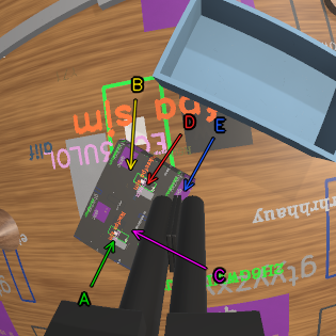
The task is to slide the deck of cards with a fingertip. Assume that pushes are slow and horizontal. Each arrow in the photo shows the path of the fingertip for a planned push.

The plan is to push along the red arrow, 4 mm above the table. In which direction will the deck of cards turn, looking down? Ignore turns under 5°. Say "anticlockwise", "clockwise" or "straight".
straight
